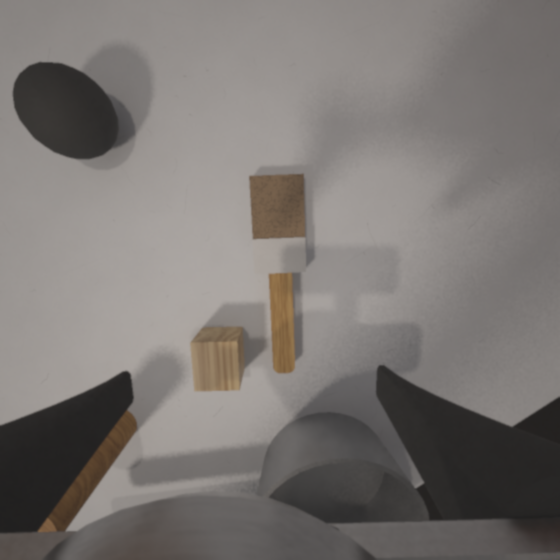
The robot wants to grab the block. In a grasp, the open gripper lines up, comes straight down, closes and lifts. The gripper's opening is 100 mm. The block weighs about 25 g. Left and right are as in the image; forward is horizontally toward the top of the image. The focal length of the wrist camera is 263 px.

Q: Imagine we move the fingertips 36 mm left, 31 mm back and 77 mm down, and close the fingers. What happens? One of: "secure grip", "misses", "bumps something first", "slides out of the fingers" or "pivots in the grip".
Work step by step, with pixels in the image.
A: Open fingertips: (144, 365) and (284, 361)
Their height above the table: 34 mm
Way in: clear.
Between the pads: nothing. They close 3 mm short of it.
Answer: misses

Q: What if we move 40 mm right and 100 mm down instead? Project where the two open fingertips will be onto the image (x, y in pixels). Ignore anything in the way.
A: (252, 313) and (379, 310)

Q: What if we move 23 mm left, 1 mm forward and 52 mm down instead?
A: (140, 335) and (306, 331)
